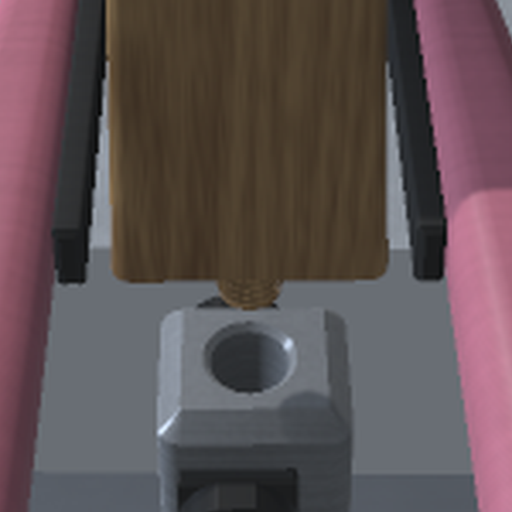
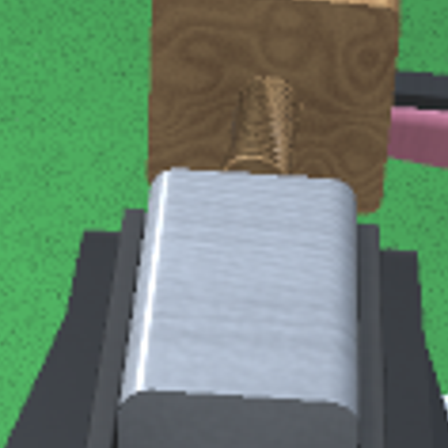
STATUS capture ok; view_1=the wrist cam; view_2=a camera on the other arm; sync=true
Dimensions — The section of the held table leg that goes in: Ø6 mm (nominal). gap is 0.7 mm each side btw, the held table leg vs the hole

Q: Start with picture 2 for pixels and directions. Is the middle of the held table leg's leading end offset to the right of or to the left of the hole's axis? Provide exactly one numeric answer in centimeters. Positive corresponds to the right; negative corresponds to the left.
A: 0.0
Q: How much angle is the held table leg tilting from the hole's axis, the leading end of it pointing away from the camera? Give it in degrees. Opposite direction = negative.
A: 0
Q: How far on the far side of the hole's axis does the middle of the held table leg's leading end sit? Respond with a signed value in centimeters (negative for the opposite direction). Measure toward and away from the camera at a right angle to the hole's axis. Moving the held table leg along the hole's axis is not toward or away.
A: 0.0
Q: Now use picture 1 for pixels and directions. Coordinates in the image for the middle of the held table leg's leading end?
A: [250, 286]
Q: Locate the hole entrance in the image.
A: [249, 356]
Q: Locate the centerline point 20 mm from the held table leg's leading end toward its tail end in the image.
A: [247, 125]
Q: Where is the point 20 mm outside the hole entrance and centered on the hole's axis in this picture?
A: [247, 195]
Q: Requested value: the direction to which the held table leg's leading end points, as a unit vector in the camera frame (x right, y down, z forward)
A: [0.02, 0.81, 0.59]
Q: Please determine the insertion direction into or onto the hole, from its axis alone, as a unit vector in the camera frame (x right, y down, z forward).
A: [0.02, 0.85, 0.53]
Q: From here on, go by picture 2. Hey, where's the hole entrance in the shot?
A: [249, 246]
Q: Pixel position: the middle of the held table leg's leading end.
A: [253, 185]
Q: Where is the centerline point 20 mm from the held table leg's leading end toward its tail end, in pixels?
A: [276, 68]
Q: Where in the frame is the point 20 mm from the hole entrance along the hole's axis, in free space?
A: [257, 117]
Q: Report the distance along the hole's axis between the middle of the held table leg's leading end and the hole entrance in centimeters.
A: 0.9 cm
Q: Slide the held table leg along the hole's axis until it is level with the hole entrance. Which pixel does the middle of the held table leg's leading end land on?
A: [249, 247]
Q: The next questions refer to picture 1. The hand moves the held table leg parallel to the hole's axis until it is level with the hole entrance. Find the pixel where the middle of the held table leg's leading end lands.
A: [250, 357]
